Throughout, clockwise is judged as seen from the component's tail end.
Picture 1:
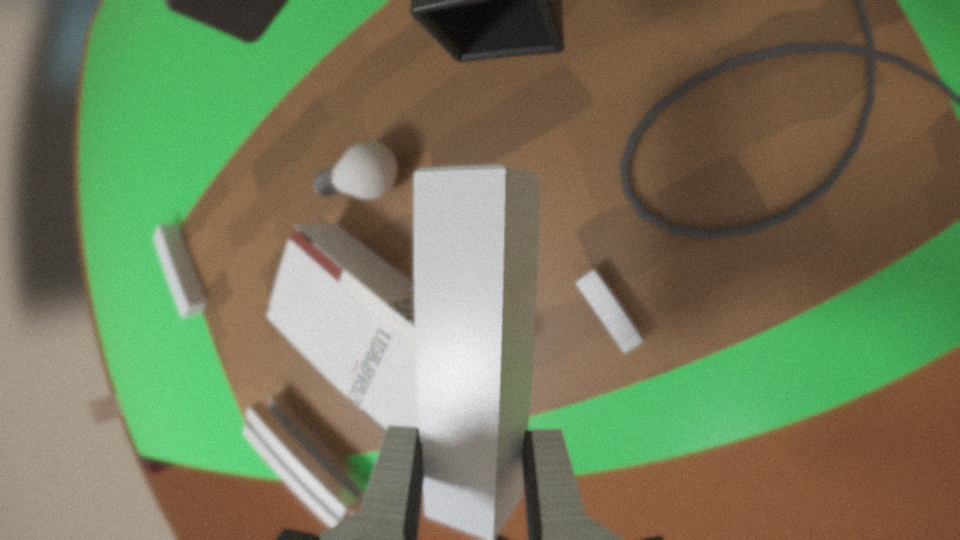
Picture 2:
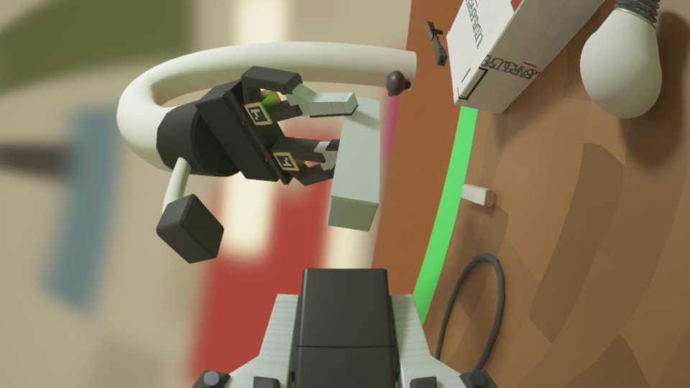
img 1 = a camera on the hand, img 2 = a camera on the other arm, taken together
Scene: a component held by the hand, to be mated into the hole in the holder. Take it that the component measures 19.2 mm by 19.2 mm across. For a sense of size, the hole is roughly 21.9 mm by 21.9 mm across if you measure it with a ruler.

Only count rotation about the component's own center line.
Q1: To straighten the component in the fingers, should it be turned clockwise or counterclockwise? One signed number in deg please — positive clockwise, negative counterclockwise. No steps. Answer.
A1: +27
